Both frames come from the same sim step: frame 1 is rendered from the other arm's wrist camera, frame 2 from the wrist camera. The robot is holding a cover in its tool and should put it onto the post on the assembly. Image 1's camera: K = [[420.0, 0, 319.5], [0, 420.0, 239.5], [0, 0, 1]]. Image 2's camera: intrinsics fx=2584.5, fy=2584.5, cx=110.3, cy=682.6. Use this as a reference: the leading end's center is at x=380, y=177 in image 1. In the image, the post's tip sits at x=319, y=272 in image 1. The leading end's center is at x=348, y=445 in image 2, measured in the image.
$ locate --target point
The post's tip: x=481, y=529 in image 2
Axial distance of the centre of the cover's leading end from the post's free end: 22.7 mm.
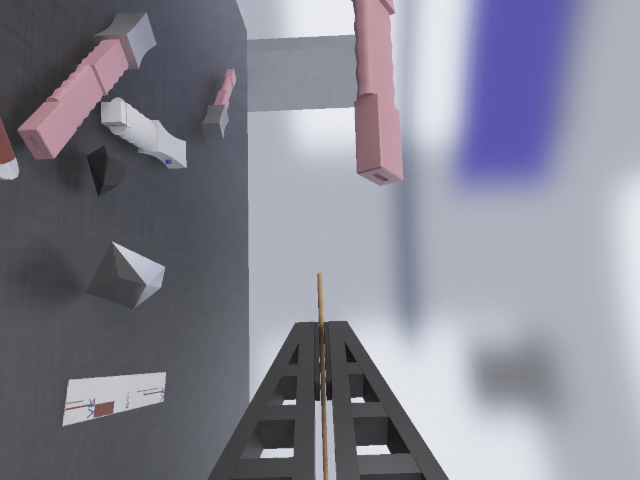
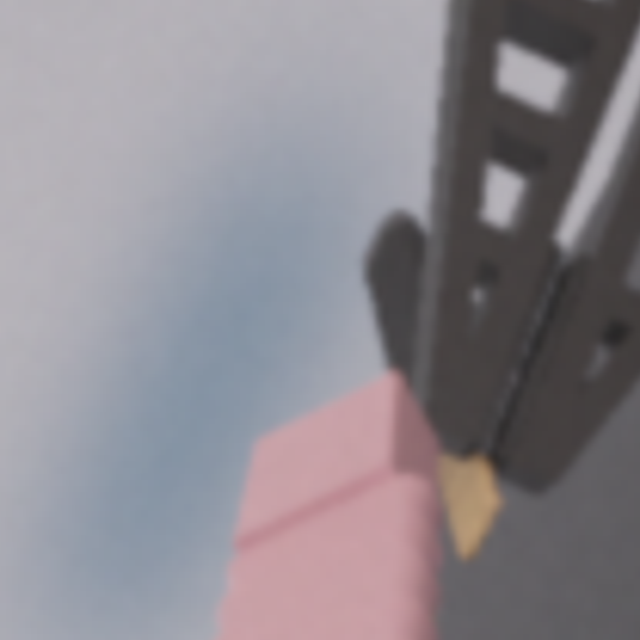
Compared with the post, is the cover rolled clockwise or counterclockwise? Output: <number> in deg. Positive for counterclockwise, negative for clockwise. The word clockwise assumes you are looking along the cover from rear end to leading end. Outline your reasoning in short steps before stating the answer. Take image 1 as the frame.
Across its leading end, its midline runs from x=368, y=180 to x=393, y=174
Matched to the post, that would run from x=366, y=177 to x=394, y=177
So it's rolled about 36° clockwise
=> -36
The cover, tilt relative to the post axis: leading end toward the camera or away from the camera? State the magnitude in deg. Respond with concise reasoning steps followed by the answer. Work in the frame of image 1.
Leading end at x=380, y=177
30 mm back along its center line: x=375, y=66
If it were straight, that would be at x=375, y=56
The difference has a component of 8.6 px away from the camera
At about 1.89 px/mm, that's 8.6 / 1.89 = 4.6 mm
Its rear end leans asin(4.6 / 30) = 9° that way, so its leading end points toward the camera
=> Toward, 9°
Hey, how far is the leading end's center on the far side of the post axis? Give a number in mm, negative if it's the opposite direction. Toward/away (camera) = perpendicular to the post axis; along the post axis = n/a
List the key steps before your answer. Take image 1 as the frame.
Image 1: leading end at x=380, y=177, post at x=319, y=272
Image 2: leading end at x=348, y=445, post at x=481, y=529
Let g be the gap along the axis, d the offset away from image 1's camera, and s the offset to the right in image 1
s ≈ 15.9 mm
In image 1 it looks 22.5 mm out along the axis: 1.0 g + 0.03 d = 22.5
In image 2 it looks -7.1 mm across the axis (right is positive): -0.74 d - 0.68 s = -7.1
Solving: g = 22.7 mm, d = -5.0 mm
=> -5.0
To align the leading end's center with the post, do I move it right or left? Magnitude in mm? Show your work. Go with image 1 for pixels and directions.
Leading end at x=380, y=177, post at x=319, y=272
Gap along the axis ≈ 22.7 mm
Pushed straight on, it lands at x=384, y=271
Its miss has a component of 64.7 px right
Scale that way ≈ 4.07 px/mm
Offset = 64.7 / 4.07 = 15.9 mm
=> Left, 15.9 mm
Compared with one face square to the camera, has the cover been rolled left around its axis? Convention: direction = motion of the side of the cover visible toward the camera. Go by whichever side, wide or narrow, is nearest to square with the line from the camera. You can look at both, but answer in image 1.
Yes
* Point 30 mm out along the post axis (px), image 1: x=315, y=155
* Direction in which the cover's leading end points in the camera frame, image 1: [0.02, 0.98, -0.20]
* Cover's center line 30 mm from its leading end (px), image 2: x=325, y=618
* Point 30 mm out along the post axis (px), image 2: x=515, y=638
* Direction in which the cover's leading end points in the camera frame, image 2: [0.13, -0.43, 0.89]
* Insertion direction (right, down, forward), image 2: [0.06, -0.31, 0.95]
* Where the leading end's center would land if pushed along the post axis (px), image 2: x=339, y=382
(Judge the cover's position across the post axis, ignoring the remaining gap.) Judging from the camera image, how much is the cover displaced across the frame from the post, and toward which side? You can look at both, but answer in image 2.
11.7 mm toward the left
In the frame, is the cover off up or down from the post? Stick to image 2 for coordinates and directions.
up
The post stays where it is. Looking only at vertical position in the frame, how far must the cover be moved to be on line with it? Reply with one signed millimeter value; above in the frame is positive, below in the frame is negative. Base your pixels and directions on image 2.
-11.9 mm
